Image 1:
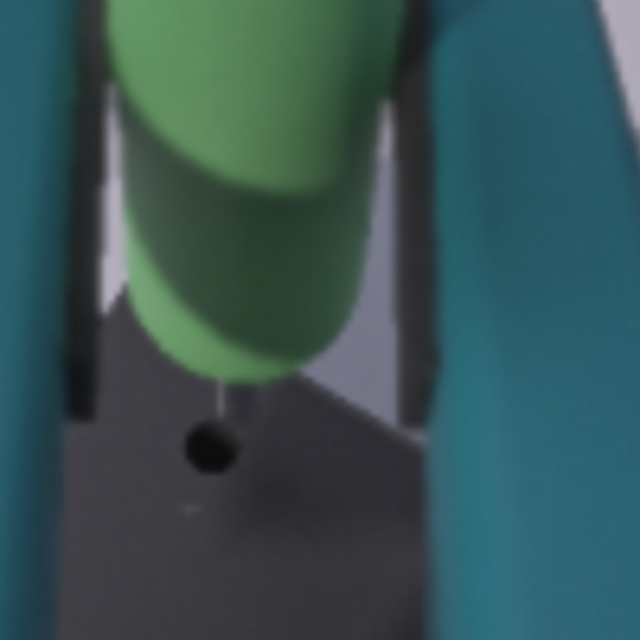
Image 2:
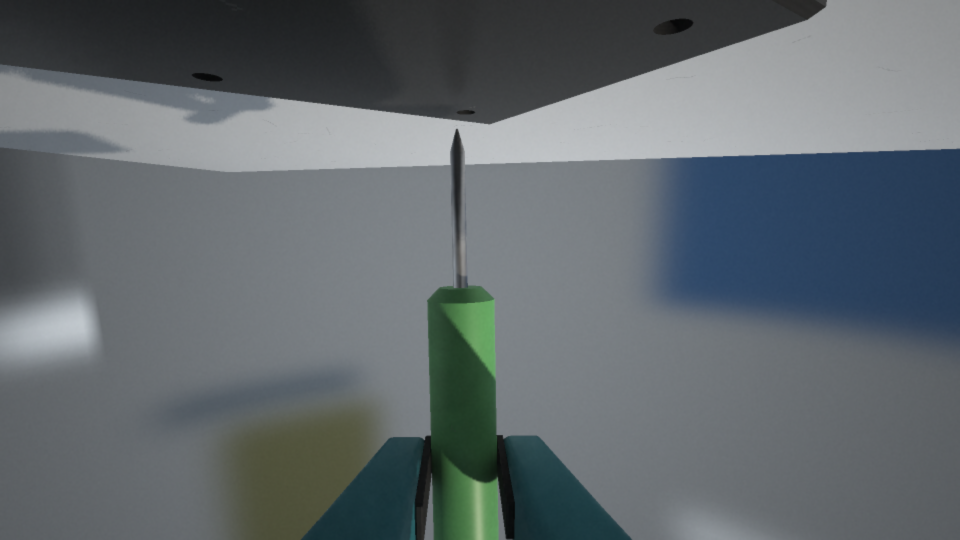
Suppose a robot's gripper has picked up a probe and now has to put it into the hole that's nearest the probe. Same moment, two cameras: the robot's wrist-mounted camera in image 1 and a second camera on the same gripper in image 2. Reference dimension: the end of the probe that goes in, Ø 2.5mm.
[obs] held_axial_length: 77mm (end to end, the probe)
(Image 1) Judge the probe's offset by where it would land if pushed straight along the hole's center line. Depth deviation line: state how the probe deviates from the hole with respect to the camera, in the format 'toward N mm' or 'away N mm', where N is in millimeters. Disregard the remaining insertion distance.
away 0.6 mm
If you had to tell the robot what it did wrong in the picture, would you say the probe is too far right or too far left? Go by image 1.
I'd say it's too far right.
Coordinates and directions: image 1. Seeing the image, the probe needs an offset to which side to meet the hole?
The left
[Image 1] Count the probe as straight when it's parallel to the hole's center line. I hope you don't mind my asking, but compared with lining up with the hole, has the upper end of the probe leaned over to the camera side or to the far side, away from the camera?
Camera side
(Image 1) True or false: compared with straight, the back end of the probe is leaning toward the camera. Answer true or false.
true
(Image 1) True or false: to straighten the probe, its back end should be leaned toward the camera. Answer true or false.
false
